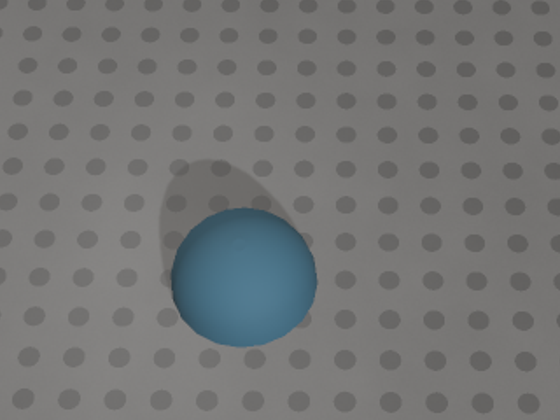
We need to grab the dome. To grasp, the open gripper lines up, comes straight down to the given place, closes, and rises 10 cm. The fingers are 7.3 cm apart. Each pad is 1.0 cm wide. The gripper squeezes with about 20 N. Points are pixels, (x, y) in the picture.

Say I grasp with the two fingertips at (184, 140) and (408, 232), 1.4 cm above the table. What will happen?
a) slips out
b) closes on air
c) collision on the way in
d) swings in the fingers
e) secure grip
b
